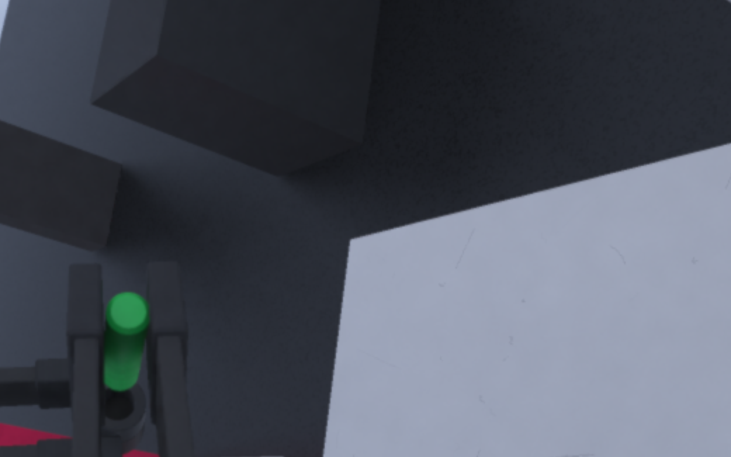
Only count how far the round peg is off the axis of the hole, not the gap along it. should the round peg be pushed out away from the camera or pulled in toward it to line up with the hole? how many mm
pulled in toward the camera, 1.3 mm
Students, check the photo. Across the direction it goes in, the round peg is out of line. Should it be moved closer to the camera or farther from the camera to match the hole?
Closer
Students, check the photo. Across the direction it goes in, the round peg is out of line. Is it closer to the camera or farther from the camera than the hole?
Farther
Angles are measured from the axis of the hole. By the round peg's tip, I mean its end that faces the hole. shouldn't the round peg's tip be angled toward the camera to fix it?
yes
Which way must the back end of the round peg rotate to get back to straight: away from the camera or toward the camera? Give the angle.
Away from the camera, 2°
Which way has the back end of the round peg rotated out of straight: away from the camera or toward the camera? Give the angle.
Toward the camera, 2°
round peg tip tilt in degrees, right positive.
-2
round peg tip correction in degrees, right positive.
2
